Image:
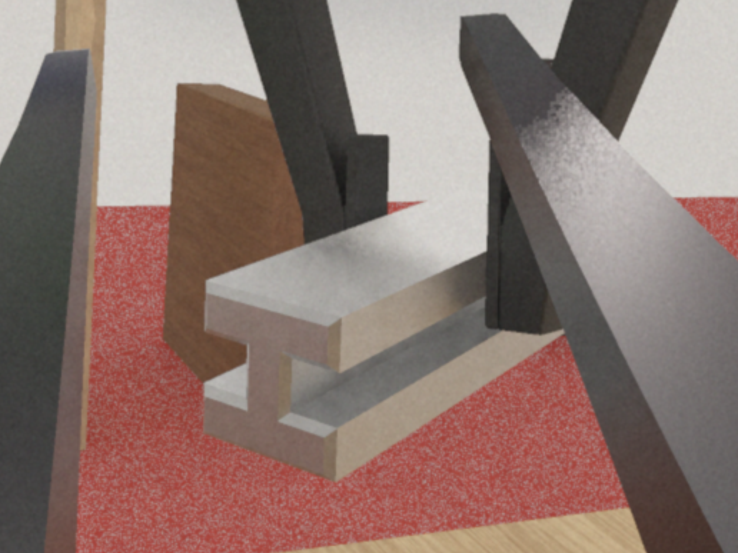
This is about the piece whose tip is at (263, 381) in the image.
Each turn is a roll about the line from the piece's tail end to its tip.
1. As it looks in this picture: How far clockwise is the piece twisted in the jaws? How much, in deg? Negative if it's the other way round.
+6

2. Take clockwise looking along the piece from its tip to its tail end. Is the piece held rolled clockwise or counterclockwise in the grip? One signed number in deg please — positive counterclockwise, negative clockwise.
-6

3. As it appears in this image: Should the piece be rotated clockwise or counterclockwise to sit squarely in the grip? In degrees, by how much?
Counterclockwise, 6°
